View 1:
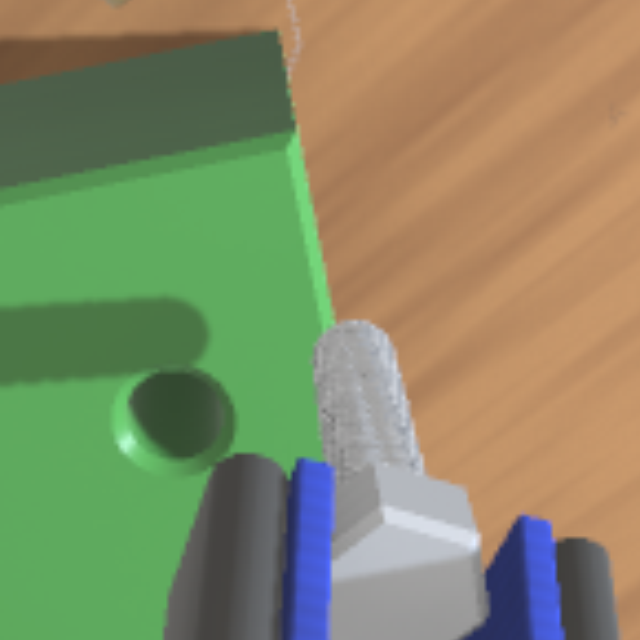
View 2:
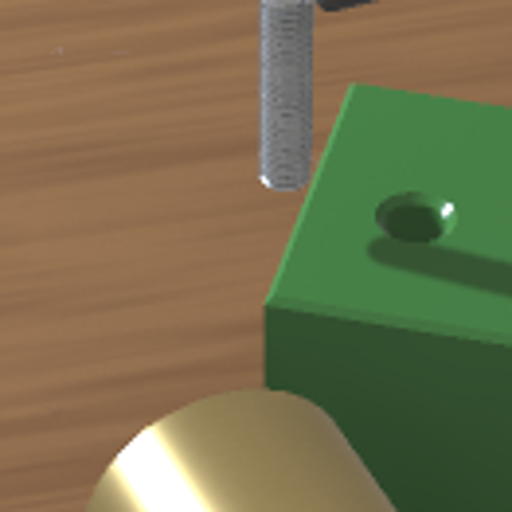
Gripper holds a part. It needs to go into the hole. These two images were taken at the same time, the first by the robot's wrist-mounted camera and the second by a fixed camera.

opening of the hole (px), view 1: (174, 421)
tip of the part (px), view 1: (352, 358)
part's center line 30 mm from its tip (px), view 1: (395, 578)
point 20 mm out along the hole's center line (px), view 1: (168, 554)
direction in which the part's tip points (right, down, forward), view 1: [-0.09, -0.58, 0.81]
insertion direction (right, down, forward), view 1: [-0.10, -0.58, 0.81]
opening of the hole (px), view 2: (415, 217)
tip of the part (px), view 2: (285, 176)
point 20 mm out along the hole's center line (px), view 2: (421, 73)
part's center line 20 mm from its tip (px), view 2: (286, 29)
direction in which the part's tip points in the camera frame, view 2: [-0.04, 0.67, 0.74]
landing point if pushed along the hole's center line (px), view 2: (285, 223)
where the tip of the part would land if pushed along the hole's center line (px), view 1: (345, 322)

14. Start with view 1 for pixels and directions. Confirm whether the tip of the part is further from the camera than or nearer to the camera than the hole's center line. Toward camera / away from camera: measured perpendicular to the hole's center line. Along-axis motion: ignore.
nearer

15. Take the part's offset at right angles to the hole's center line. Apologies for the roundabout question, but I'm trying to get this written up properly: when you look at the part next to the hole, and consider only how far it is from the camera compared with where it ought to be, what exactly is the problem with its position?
It's too close to the camera

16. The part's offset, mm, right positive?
13.4 mm

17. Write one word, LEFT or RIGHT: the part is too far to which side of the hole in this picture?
RIGHT

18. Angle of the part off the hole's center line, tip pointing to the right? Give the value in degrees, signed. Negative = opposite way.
0

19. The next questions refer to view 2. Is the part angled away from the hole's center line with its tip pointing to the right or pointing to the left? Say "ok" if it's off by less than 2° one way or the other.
ok
